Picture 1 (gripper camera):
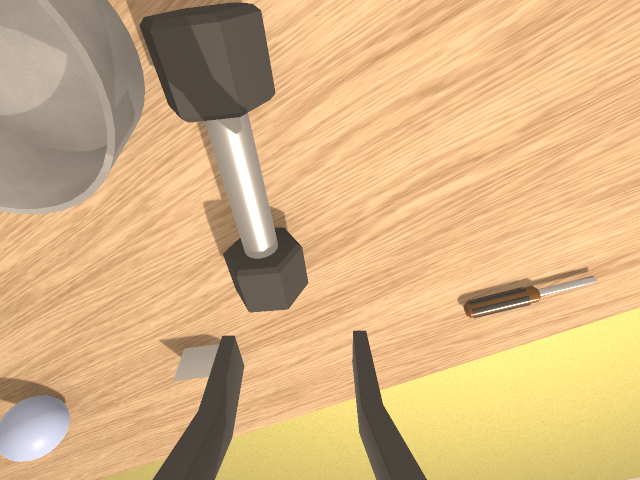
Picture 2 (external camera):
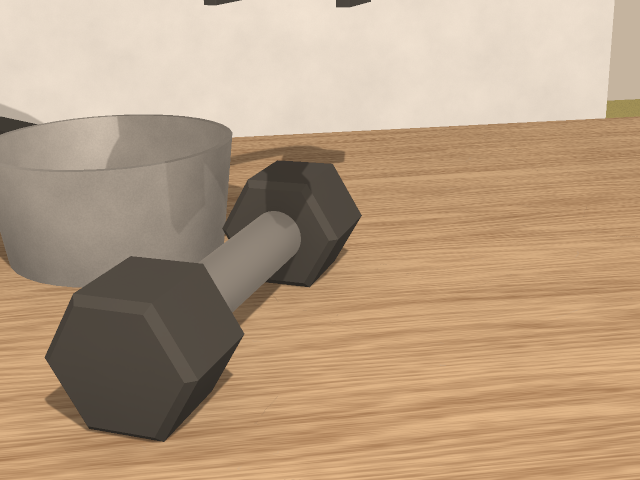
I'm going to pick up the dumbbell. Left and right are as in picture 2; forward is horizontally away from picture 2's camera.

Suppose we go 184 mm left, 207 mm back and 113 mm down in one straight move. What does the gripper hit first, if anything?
Nothing
